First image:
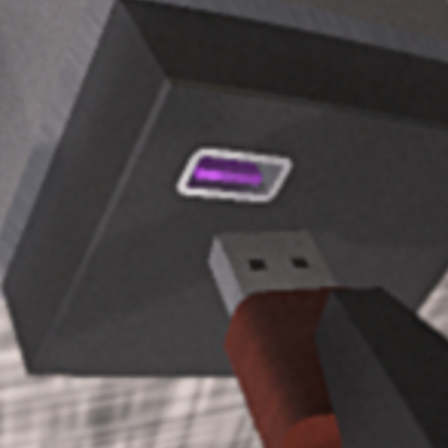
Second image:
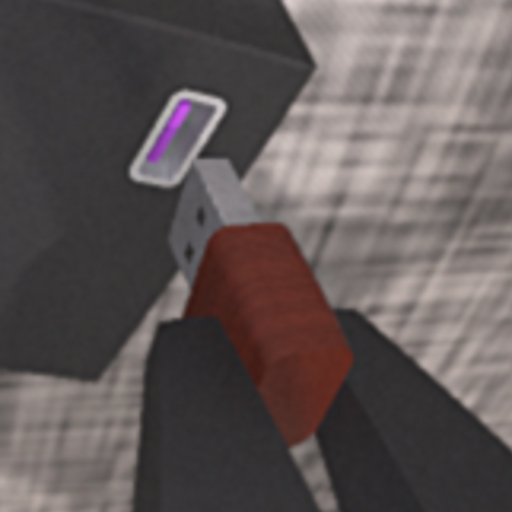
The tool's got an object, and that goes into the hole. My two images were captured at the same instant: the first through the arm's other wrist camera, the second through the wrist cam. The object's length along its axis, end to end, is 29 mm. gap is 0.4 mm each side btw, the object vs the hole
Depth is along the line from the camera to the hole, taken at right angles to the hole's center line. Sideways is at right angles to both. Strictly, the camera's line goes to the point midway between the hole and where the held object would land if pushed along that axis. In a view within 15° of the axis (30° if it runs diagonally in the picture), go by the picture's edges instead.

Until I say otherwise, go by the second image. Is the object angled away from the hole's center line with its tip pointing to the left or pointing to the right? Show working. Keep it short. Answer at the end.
Tip at [196, 199]
20 mm back along its center line: [259, 331]
If it were straight, that would be at [241, 343]
The difference has a component of 20.8 px to the right
At about 9.87 px/mm, that's 20.8 / 9.87 = 2.1 mm
Its back end leans asin(2.1 / 20) = 6° that way, so its tip points to the left
Answer: left
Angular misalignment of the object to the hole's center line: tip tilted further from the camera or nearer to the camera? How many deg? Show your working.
If it were straight, the object would be seen about 49° from end-on
It's seen about 47° from end-on
Its back end leans 49 - 47 = 2° nearer to the camera, so its tip points further from the camera
Answer: further, 2°
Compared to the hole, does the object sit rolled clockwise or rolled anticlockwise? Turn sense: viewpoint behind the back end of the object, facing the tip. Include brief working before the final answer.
Across its tip, its midline runs from [178, 200] to [214, 198]
Matched to the hole, that would run from [180, 196] to [213, 202]
So it's rolled about 13° anticlockwise
Answer: anticlockwise
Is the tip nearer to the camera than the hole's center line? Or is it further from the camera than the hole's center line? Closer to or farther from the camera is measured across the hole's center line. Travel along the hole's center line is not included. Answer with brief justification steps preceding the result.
The second image: tip at [196, 199], hole at [176, 140]
The first image: tip at [258, 245], hole at [235, 175]
Let g be the gap along the axis, d the offset away from the second image's camera, and s the offset to the right in the second image
s ≈ 0.1 mm
In the second image it looks 6.9 mm out along the axis: 0.71 g + 0.7 d = 6.9
In the first image it looks -1.6 mm across the axis (right is positive): 0.99 d + 0.11 s = -1.6
Solving: g = 11.3 mm, d = -1.6 mm
Answer: nearer
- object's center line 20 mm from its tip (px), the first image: [316, 372]
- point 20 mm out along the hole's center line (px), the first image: [299, 294]
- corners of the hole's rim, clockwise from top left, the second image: [180, 96], [218, 106], [172, 181], [135, 173]
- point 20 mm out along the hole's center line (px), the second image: [217, 266]
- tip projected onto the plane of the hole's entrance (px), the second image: [173, 131]
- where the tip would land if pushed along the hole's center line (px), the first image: [223, 181]
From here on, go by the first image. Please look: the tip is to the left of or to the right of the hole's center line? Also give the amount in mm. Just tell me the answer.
left, 1.6 mm
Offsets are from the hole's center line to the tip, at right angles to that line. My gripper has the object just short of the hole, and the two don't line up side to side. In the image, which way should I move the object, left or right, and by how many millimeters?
Right, 1.6 mm
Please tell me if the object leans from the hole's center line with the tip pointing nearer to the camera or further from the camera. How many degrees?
further, 6°
